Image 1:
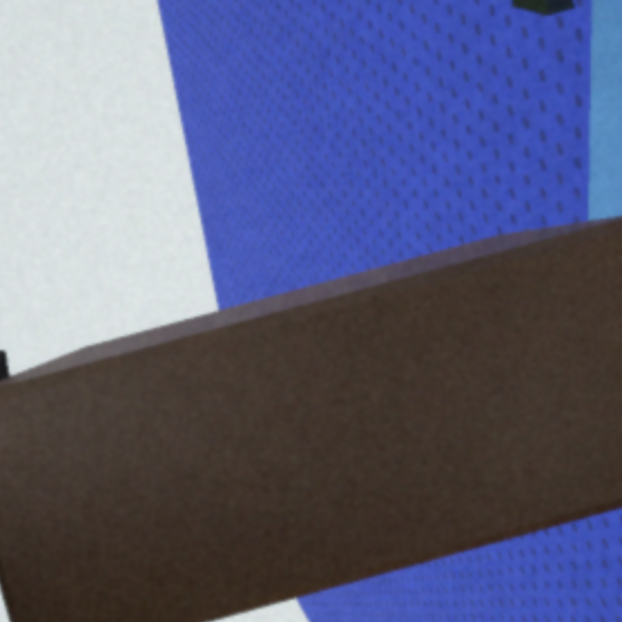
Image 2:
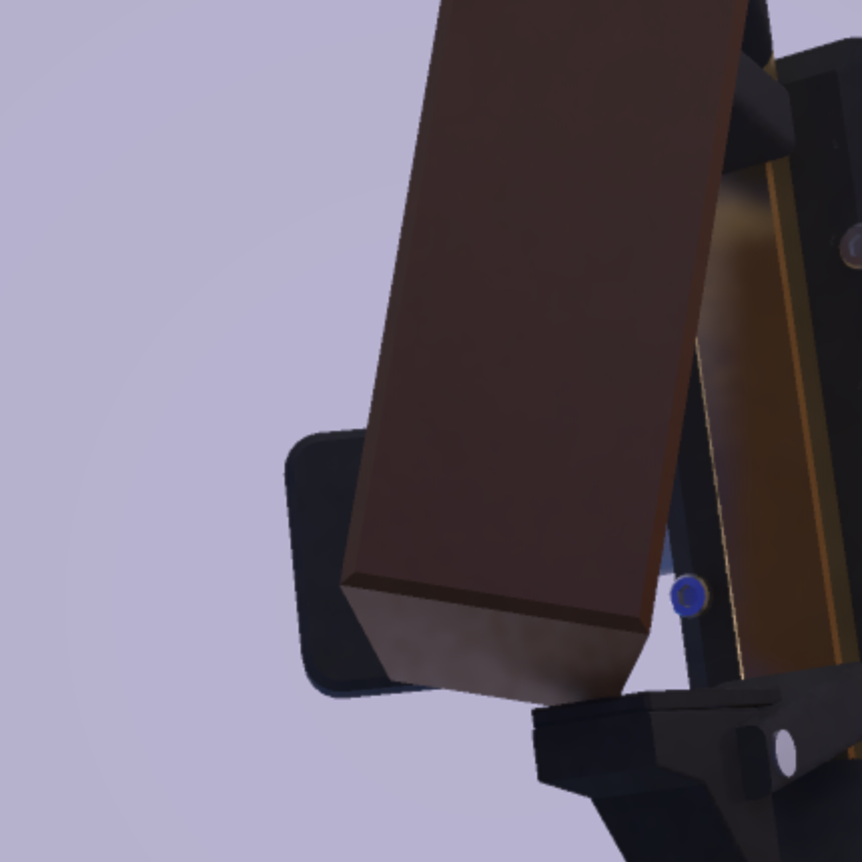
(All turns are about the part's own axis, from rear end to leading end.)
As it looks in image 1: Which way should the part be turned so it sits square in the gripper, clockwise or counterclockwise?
Clockwise
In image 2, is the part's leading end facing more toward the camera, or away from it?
Toward
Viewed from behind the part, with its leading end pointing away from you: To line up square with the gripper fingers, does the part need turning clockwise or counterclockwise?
Clockwise
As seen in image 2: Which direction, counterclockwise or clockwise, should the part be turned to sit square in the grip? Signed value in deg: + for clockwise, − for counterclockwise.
-16
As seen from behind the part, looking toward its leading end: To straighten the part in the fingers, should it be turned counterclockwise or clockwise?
Clockwise
